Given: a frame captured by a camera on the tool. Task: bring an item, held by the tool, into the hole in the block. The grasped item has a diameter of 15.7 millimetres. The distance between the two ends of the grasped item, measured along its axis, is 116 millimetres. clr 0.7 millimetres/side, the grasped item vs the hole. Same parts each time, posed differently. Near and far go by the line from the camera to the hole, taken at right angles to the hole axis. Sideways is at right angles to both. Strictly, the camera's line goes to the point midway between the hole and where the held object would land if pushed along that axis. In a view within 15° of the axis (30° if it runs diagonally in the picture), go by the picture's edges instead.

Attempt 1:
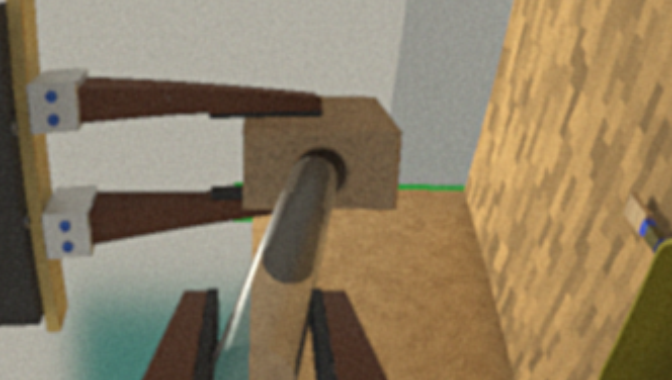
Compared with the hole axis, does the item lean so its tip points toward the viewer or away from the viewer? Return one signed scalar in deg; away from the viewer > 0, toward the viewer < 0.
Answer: 3
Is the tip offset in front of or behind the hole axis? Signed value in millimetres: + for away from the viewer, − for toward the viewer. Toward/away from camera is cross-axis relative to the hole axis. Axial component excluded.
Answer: 0.5

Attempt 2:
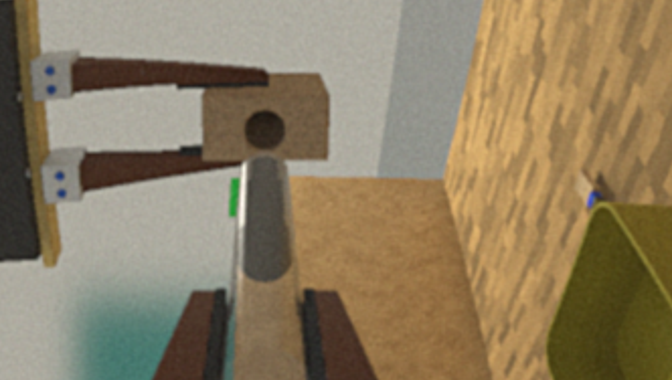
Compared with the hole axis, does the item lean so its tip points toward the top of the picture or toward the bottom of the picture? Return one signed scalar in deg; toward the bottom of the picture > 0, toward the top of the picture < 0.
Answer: 0
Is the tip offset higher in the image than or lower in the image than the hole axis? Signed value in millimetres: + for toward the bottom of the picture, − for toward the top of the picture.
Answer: 0.0

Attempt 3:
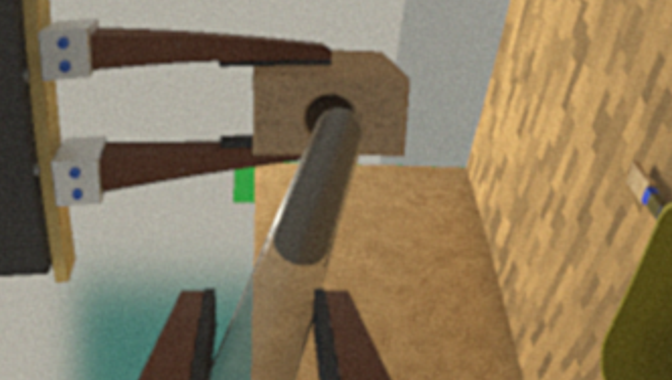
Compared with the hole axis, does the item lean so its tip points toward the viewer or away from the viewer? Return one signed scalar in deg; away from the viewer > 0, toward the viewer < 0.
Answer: -4
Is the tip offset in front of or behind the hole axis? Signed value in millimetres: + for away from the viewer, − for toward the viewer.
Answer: 1.0

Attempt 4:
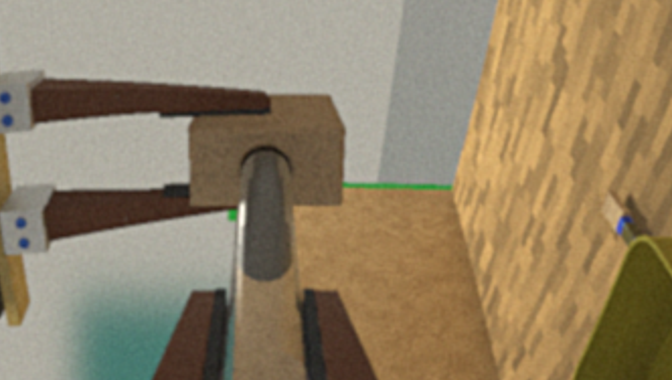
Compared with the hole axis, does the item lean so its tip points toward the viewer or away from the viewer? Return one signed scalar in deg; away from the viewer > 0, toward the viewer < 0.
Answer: 0
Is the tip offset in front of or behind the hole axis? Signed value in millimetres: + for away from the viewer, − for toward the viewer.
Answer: -0.5

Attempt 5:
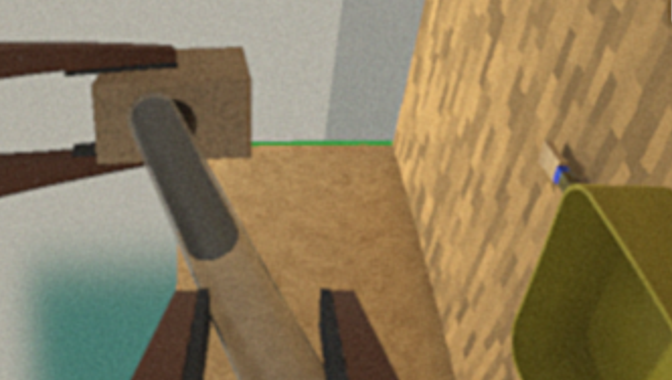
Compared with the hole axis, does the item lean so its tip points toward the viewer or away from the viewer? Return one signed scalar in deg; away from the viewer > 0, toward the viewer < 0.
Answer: -8
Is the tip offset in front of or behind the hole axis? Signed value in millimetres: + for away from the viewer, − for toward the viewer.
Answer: -5.7
